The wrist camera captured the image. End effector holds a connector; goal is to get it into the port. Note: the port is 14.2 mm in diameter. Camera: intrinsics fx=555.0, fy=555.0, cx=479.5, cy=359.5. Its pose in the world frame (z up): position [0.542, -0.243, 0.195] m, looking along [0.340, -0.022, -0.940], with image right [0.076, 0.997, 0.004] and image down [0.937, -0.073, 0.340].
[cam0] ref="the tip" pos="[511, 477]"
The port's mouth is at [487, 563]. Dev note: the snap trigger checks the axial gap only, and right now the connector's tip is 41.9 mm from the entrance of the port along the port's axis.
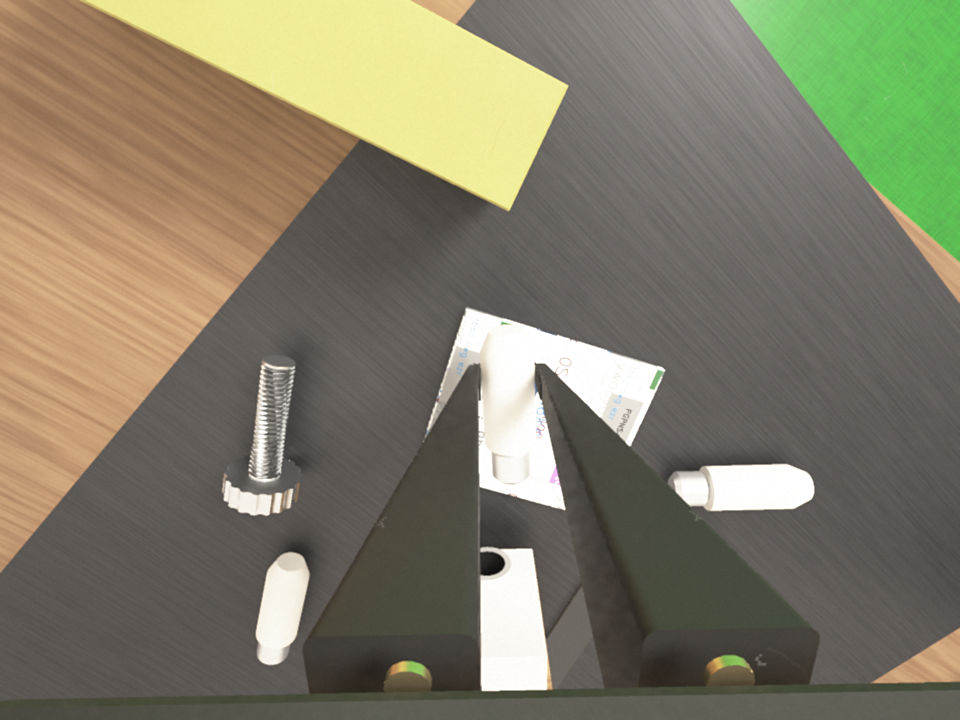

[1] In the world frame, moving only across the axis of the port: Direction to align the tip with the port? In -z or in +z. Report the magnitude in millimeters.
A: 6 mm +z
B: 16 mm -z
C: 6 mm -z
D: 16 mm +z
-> C
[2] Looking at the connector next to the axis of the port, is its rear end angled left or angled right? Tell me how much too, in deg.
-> left, 1.4°
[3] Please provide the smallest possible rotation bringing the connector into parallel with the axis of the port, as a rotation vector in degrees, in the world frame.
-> [0, 0, -1]
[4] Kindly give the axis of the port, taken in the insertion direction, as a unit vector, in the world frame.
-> [1.00, -0.05, 0.00]
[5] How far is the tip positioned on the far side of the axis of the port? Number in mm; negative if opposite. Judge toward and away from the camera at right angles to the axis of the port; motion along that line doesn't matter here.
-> -6
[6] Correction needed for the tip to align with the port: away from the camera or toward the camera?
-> away
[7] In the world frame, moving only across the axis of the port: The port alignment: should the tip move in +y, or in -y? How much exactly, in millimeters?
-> -y, 10 mm
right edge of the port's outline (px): [505, 563]
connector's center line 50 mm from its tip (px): [506, 343]
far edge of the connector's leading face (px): [511, 469]
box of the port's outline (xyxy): [469, 551, 505, 576]
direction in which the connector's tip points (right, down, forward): [0.05, 0.94, 0.35]
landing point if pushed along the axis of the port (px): [512, 573]
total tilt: 1.5°
